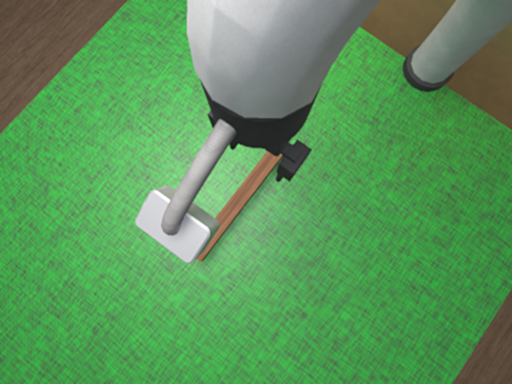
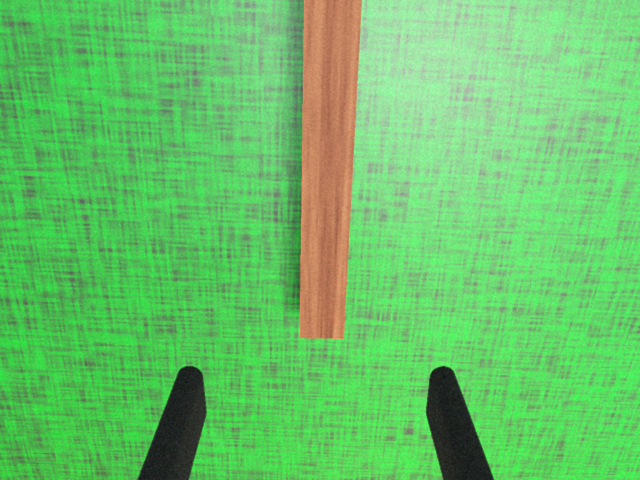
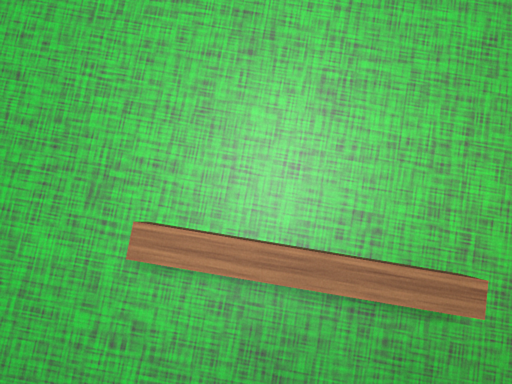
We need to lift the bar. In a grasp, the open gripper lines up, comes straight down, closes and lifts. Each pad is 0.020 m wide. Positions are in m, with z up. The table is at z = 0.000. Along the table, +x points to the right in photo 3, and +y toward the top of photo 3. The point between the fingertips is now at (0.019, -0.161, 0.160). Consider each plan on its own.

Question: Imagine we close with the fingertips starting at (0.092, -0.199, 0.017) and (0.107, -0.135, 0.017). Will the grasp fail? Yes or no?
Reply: Yes

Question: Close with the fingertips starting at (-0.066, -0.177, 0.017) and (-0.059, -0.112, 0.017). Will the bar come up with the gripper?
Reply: Yes.

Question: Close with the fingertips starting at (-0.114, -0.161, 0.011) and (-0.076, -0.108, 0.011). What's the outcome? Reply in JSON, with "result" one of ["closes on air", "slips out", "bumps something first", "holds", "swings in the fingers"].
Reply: {"result": "slips out"}

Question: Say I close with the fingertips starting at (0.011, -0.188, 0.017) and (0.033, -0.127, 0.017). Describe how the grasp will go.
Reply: It slips out of the fingers as they lift.

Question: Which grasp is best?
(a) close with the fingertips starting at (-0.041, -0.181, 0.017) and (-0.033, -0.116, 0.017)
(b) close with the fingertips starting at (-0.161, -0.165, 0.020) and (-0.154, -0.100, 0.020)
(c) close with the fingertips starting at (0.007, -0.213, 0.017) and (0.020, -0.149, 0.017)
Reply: (a)

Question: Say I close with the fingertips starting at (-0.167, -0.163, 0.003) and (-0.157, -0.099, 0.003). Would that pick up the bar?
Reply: No

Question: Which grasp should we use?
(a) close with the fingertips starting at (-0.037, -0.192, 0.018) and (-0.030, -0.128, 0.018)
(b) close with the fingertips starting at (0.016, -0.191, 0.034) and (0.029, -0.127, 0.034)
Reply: (a)

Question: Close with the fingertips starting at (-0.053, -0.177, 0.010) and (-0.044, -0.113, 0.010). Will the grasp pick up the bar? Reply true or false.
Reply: true

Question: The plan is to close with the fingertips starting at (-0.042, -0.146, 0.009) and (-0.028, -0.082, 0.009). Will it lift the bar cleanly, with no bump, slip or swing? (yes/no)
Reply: no
